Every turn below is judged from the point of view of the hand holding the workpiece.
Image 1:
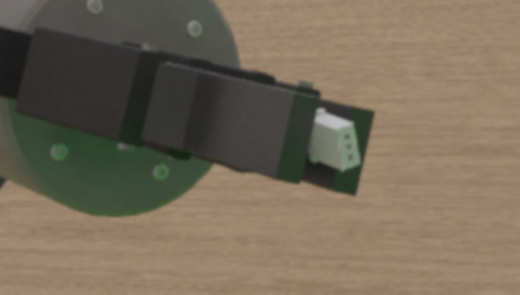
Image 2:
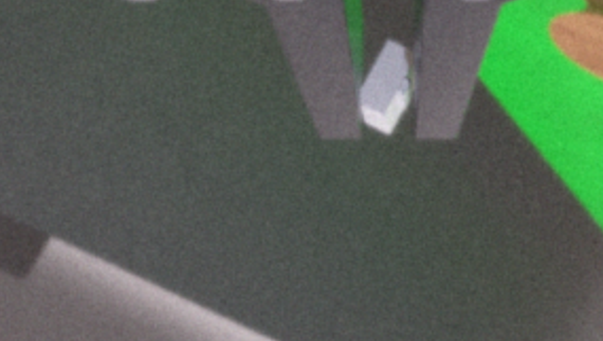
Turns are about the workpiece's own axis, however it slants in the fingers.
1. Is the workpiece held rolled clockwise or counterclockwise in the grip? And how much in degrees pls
28° clockwise
